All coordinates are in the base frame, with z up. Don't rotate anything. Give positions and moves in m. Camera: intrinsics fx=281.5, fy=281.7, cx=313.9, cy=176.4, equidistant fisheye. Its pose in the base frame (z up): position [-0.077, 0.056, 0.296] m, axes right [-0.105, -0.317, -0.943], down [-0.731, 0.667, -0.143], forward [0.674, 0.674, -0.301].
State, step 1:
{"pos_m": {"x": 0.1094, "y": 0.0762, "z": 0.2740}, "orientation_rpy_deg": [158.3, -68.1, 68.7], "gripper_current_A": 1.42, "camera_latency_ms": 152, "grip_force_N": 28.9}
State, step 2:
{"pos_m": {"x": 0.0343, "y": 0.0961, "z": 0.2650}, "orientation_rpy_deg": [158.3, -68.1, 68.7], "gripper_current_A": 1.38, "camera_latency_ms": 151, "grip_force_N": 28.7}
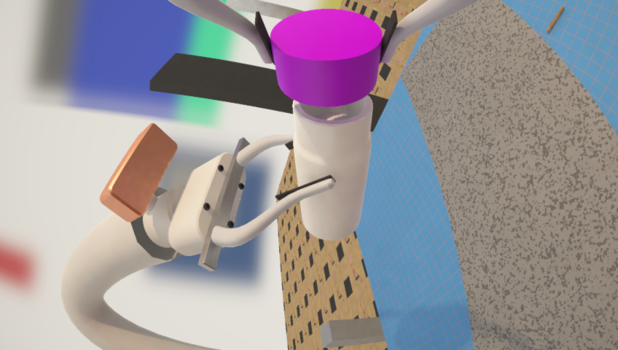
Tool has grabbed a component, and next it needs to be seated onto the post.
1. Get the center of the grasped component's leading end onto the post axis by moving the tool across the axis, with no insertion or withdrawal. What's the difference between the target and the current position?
{"x": 0.0021, "y": -0.0010, "z": -0.0027}
